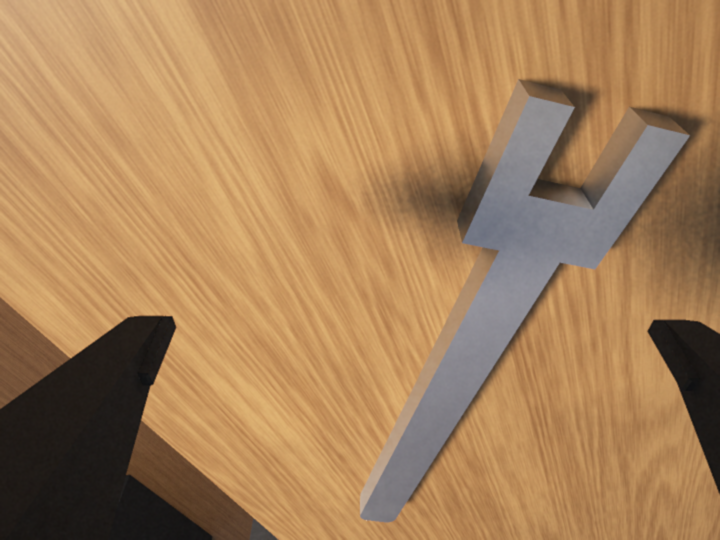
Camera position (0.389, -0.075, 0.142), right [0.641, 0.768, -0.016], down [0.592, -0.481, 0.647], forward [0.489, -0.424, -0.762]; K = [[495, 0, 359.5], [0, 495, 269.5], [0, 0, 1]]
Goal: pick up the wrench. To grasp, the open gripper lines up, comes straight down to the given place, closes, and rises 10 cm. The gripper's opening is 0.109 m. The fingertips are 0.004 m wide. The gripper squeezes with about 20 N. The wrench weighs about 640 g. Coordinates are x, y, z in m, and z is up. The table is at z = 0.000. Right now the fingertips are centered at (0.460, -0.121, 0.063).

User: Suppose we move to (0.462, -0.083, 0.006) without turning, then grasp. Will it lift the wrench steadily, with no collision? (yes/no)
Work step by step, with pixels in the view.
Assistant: Open fingertips: (320, 127) and (699, 128)
Their height above the table: 0.006 m
Way in: clear.
The fingers overlap it by 0.007 m from their tips.
Width at the pads: 0.047 m
Once gripped, the pads press on it about 5° from head-on.
Weight: about 640 g
Center of mass: (456, 367), 0.113 m horizontally from the middle of where it's gripped
That's more twist than the pads can resist.
Answer: no

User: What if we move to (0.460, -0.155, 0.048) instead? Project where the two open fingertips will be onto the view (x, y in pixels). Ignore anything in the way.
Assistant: (118, 334) and (503, 337)

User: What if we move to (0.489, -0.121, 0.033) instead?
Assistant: (283, 300) and (640, 303)
